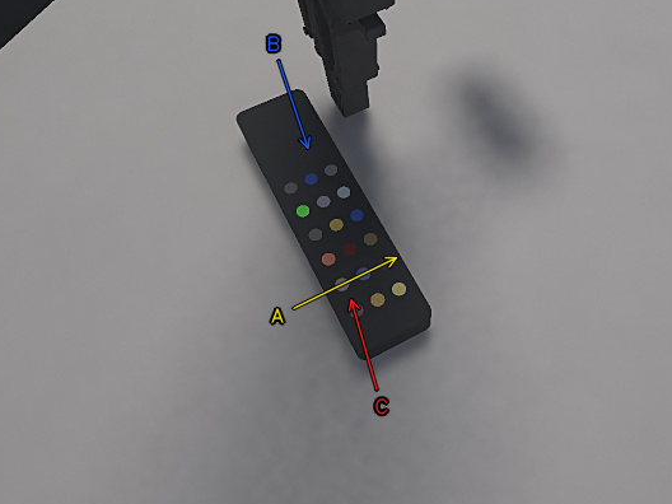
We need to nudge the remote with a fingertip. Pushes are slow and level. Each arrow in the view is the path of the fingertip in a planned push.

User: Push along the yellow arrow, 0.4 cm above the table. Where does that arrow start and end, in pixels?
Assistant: From (293, 308) to (396, 257)

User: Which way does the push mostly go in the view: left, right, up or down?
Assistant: right

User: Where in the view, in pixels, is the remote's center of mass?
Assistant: (329, 215)

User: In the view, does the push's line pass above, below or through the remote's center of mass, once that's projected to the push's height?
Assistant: Below it

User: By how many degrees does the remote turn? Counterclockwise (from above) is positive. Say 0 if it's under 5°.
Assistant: 32
